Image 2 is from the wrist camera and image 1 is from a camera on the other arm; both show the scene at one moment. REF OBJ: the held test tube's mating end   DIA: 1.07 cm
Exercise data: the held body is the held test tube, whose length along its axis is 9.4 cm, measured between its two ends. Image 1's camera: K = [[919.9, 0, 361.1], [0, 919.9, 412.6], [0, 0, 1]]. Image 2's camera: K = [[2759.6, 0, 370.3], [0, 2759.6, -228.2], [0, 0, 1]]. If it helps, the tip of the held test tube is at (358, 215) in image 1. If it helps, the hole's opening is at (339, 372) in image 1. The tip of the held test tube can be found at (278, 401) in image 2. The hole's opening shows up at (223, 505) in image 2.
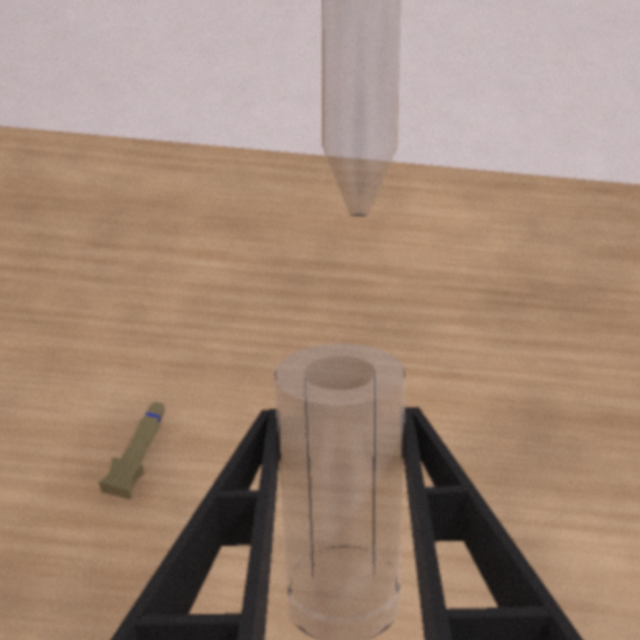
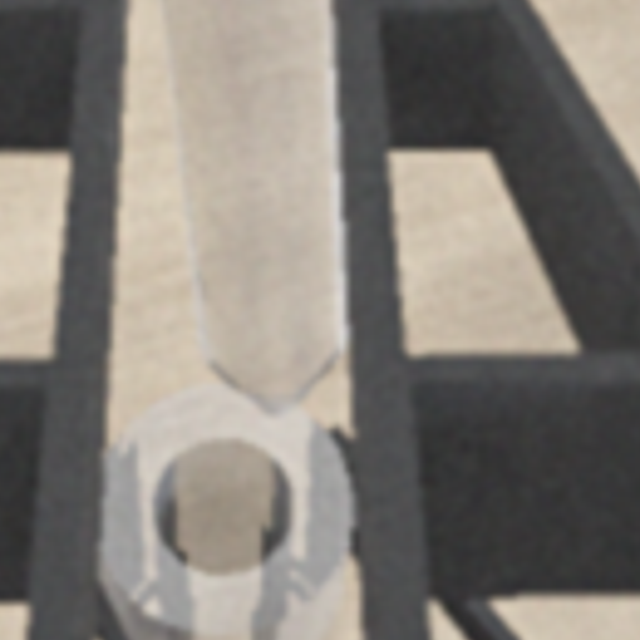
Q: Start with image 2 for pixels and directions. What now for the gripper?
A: Tilt the held test tube's rear end 3° to the right and 10° toward the viewer, pivoting on its tip. Shift the held test tube 4 mm to the left and 1 mm away from the viewer. Then push it straight in.
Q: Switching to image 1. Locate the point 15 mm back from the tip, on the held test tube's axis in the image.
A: (360, 105)
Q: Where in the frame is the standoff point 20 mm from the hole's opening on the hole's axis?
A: (337, 255)
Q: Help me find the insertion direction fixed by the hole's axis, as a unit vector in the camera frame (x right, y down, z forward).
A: [0.00, 0.86, 0.51]
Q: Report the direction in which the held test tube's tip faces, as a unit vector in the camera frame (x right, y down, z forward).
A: [-0.01, 0.94, 0.34]
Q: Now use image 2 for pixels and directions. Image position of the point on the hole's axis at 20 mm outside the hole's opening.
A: (223, 417)
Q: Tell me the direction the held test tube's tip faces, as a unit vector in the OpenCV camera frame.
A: [0.02, 0.69, 0.72]
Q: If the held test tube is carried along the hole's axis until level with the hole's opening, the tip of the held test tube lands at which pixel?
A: (273, 522)
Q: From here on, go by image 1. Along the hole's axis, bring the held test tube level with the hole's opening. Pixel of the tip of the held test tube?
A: (359, 381)
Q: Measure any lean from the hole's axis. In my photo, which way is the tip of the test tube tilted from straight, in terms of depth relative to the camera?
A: Toward the camera
